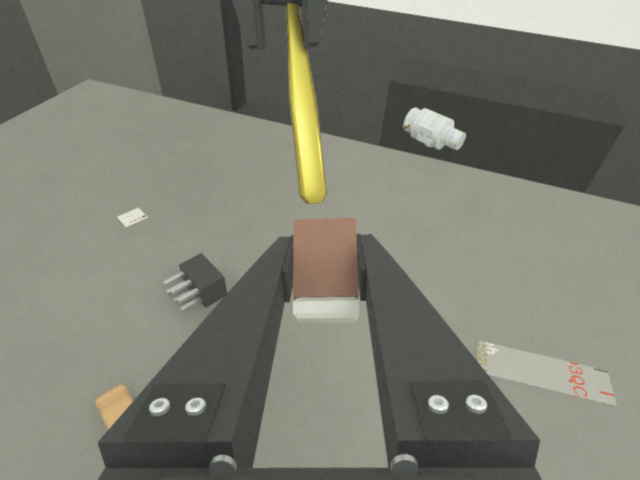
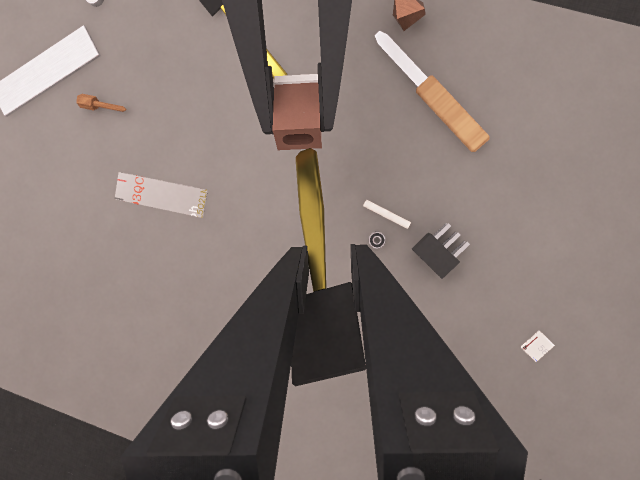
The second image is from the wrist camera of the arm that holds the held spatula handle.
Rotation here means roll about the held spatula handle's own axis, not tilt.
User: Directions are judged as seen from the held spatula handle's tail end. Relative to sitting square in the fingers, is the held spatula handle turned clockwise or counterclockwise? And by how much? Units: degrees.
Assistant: counterclockwise, 17.5°

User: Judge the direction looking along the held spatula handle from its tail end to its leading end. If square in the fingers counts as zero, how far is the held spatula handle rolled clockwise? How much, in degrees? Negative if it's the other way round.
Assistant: -17.5

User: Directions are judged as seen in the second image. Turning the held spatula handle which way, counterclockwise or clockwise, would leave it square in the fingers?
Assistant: clockwise

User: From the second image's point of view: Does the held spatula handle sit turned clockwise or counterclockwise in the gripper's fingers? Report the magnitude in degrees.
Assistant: counterclockwise, 17.5°
